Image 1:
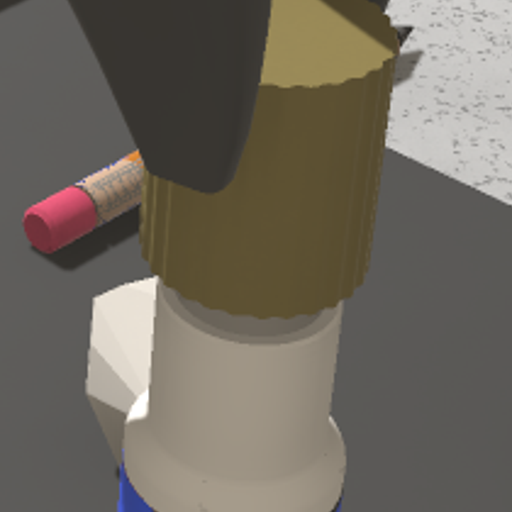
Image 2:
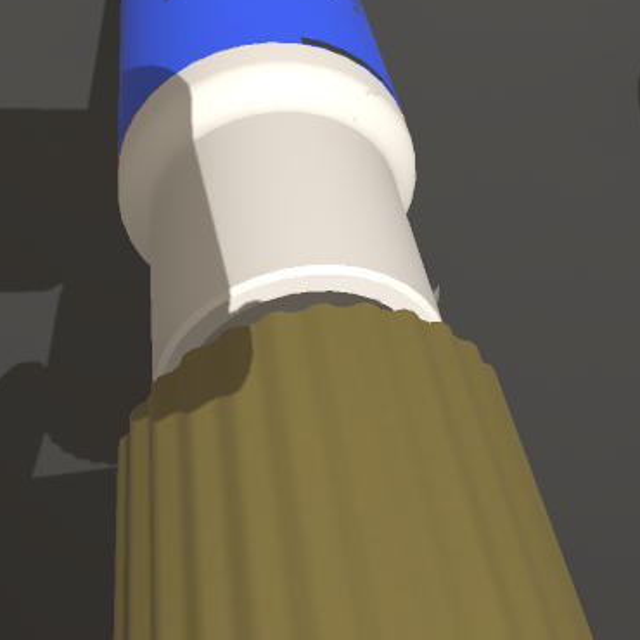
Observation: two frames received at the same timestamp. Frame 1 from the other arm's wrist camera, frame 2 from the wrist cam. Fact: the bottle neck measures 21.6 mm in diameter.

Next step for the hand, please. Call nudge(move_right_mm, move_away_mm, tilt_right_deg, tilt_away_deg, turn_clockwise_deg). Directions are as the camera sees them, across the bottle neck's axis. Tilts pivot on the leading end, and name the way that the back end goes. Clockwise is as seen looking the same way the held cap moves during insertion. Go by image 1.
nudge(0.1, 0.0, 0, 0, 0)
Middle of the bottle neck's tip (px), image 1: (249, 288)
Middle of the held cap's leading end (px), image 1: (252, 247)
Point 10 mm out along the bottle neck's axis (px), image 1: (256, 217)
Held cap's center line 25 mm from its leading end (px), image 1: (270, 60)
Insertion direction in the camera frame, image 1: [0.00, 0.90, 0.43]
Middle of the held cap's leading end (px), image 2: (316, 449)
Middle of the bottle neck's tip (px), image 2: (305, 384)
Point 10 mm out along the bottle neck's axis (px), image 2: (326, 503)
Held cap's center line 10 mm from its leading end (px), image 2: (340, 586)
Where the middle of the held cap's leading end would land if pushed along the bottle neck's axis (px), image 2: (305, 383)
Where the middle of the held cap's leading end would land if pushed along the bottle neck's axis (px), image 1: (248, 288)
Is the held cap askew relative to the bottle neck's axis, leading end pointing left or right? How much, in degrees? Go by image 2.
0°
